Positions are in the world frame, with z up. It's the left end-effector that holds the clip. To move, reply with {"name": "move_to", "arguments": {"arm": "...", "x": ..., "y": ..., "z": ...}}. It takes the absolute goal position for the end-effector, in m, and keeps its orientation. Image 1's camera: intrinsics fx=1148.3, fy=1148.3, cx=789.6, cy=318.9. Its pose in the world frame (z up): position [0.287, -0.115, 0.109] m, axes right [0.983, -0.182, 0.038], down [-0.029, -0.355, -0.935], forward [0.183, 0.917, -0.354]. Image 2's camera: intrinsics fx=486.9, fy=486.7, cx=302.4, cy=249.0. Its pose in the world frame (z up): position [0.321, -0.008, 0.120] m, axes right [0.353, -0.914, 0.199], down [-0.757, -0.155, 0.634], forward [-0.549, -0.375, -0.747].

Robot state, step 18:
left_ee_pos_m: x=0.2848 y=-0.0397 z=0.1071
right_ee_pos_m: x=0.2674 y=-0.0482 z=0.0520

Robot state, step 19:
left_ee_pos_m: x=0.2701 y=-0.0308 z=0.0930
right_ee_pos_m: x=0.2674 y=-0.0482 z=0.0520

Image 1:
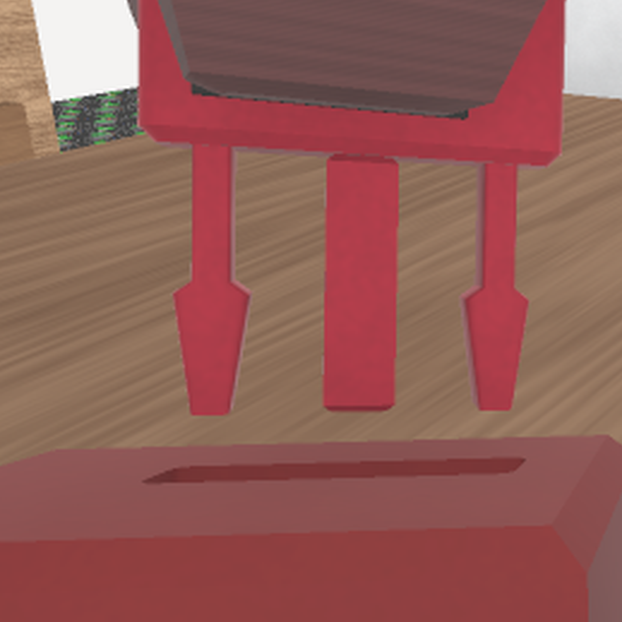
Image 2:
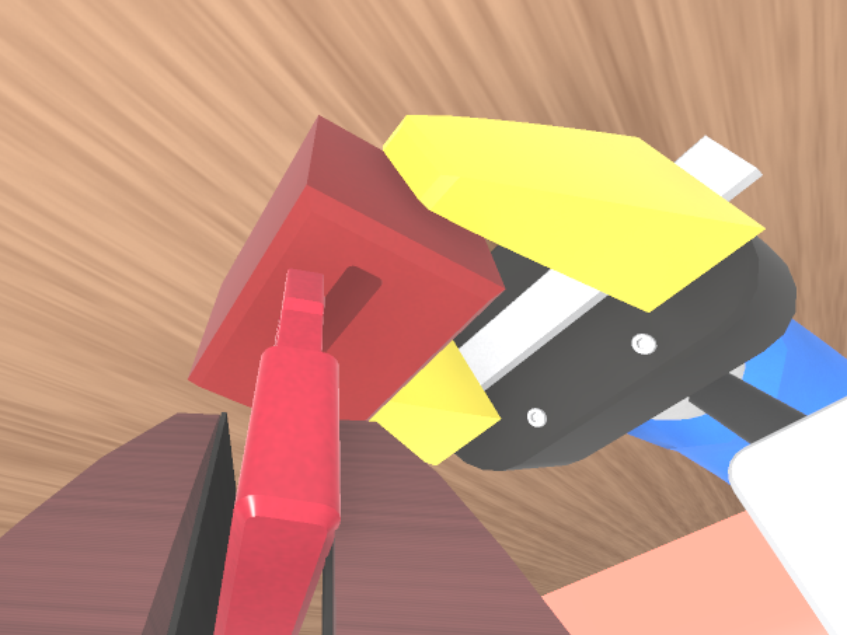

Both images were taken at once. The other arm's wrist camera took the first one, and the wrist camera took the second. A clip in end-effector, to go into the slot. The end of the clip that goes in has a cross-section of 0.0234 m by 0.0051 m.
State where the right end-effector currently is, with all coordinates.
x=0.2674 y=-0.0482 z=0.0520
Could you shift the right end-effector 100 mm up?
{"name": "move_to", "arguments": {"arm": "right", "x": 0.2674, "y": -0.0482, "z": 0.1520}}
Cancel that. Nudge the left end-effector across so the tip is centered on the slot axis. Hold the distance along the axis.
{"name": "move_to", "arguments": {"arm": "left", "x": 0.2697, "y": -0.0357, "z": 0.0945}}
